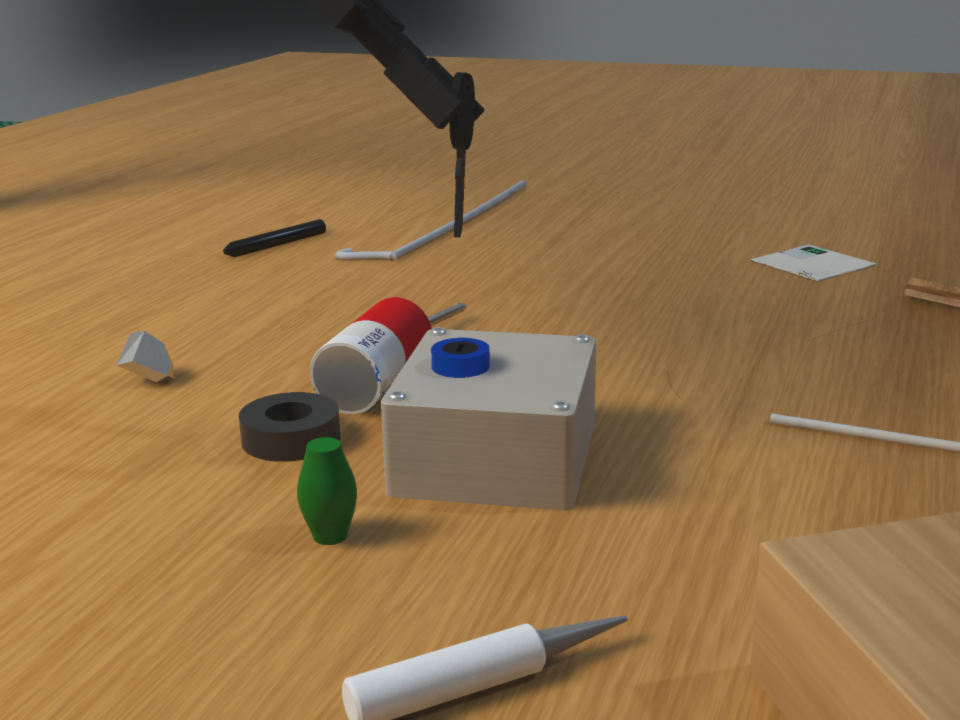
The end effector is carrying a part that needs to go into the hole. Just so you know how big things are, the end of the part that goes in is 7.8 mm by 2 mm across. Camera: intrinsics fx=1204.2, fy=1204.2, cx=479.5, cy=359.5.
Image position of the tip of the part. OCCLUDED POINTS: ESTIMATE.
(457, 237)
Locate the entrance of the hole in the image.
(460, 347)
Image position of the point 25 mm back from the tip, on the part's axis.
(460, 168)
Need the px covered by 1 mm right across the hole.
2.6
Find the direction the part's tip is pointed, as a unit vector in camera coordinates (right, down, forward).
[-0.05, 0.99, 0.16]
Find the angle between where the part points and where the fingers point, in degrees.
48°
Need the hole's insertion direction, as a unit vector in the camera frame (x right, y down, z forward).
[0.02, 0.93, 0.37]
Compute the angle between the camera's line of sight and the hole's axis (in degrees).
69°
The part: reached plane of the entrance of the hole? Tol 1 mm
no
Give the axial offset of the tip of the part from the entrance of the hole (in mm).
44 mm
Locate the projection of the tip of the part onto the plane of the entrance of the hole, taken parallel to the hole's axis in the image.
(460, 351)
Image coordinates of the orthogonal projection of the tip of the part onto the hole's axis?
(457, 234)
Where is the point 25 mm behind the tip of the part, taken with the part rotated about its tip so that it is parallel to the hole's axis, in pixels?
(455, 169)
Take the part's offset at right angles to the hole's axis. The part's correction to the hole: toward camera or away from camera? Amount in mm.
Away from camera, 3 mm.
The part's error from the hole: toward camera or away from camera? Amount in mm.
Toward camera, 3 mm.
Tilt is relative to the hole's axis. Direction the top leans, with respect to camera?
Away from the camera.
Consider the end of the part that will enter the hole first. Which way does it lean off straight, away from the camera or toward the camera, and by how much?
Toward the camera, 13°
